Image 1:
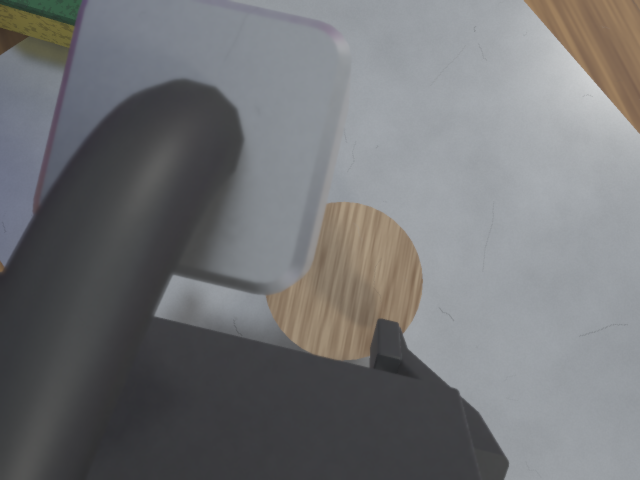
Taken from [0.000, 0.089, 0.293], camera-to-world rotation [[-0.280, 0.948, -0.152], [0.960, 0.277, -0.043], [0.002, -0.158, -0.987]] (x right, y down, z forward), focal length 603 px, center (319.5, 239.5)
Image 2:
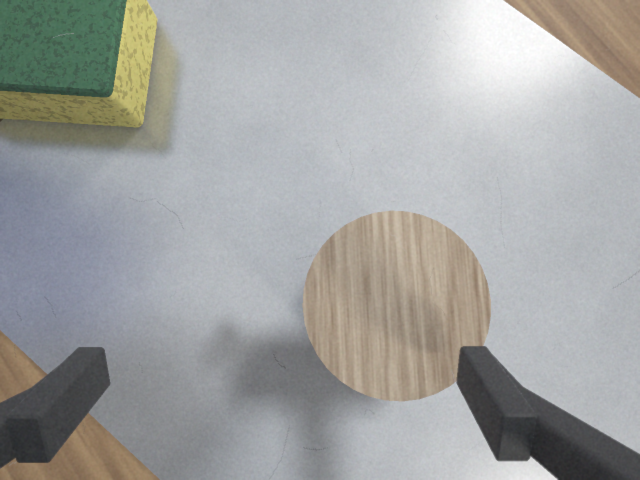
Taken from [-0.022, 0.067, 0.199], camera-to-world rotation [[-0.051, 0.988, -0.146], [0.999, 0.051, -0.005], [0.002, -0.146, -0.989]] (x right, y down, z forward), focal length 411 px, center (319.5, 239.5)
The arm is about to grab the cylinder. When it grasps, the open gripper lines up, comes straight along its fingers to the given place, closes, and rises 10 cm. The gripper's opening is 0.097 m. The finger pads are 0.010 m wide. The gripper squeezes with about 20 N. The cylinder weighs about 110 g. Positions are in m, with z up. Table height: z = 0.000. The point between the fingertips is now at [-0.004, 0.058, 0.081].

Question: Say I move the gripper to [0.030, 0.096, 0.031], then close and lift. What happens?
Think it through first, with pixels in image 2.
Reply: Open fingertips: [260, 442] and [511, 441]
Their height above the table: 0.031 m
Way in: clear.
Between the pads: nothing. They close 0.022 m to the side of it.
Answer: The fingers miss it, and close on air.

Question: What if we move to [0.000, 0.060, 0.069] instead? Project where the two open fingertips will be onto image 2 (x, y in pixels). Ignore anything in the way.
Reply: [131, 373] and [448, 372]

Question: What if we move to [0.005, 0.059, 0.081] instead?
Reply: [105, 398] and [458, 397]

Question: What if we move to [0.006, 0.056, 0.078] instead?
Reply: [102, 400] and [445, 400]

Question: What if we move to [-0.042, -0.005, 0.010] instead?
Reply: [60, 250] and [269, 250]

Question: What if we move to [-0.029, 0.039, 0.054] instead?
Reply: [101, 276] and [376, 275]
